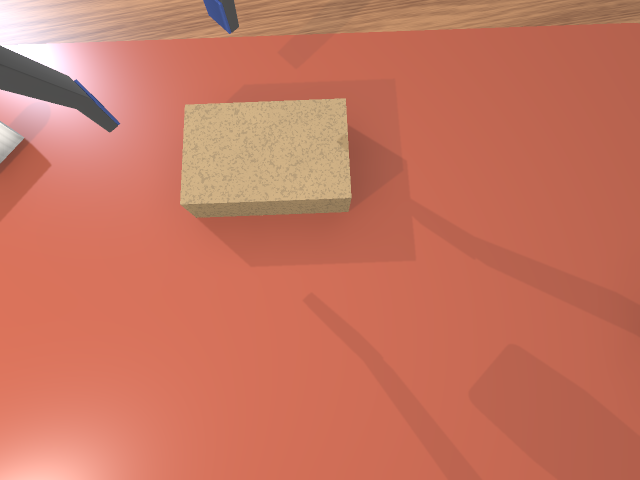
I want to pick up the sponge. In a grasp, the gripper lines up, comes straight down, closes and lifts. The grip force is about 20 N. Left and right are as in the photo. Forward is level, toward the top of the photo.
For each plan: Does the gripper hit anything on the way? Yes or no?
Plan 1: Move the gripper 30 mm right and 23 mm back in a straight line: No
